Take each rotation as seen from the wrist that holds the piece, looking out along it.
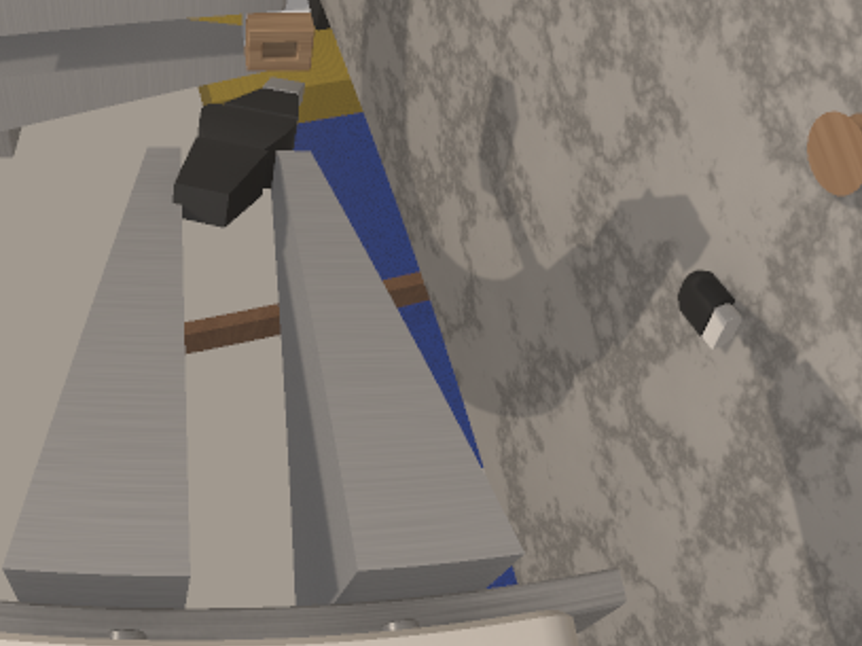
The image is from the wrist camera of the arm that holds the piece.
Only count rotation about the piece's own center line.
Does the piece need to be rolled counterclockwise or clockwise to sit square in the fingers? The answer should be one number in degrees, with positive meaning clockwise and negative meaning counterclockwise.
-4

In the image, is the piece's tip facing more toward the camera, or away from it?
away
